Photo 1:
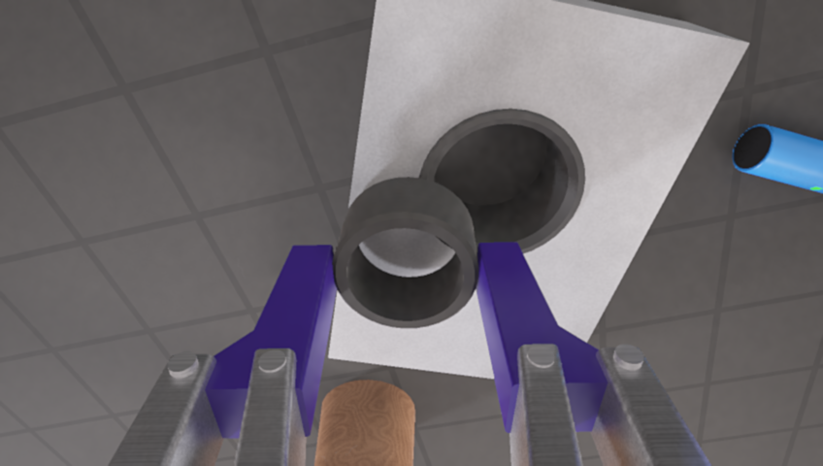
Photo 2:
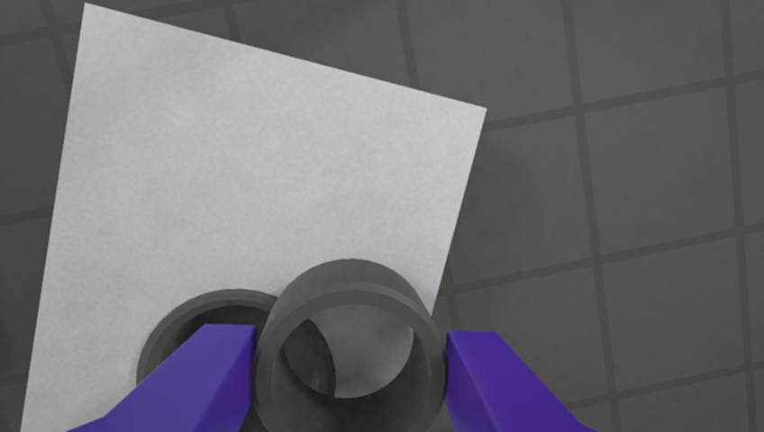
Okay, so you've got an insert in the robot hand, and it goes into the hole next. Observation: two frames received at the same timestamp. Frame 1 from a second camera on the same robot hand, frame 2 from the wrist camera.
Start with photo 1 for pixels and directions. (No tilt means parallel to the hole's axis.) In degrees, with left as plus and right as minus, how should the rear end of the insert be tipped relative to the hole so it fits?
-2°
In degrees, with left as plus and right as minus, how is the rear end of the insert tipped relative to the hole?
+2°
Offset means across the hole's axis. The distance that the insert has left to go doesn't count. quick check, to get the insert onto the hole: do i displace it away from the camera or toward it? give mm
toward the camera, 7.8 mm
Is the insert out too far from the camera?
Yes
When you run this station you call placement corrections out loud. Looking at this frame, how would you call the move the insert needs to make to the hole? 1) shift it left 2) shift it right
2
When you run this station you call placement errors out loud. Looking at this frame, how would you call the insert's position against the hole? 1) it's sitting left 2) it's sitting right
1
